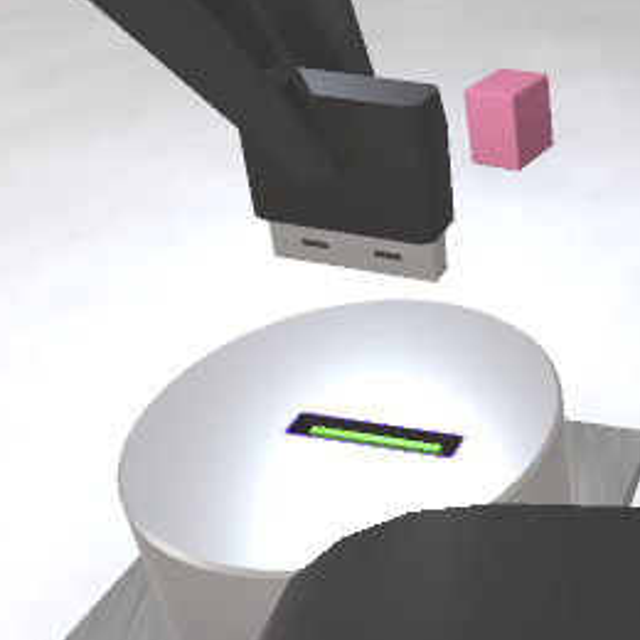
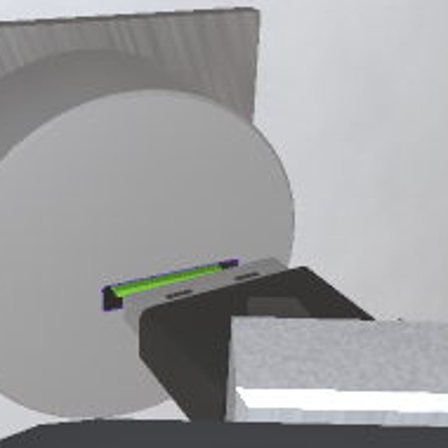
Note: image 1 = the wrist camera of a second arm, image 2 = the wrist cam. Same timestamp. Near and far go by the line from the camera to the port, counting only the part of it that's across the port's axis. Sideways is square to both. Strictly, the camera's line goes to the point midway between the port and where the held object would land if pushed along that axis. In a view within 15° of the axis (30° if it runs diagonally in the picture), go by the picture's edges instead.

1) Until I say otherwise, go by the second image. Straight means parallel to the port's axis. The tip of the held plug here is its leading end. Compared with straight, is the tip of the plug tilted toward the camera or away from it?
The tip is tilted 2° toward the camera.
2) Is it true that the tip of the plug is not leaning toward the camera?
No
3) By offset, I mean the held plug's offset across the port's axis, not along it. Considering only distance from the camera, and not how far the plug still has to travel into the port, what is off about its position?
It is too close to the camera
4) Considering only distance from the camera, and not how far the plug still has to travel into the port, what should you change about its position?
Move it farther from the camera
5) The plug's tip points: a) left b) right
a
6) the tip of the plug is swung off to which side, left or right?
left
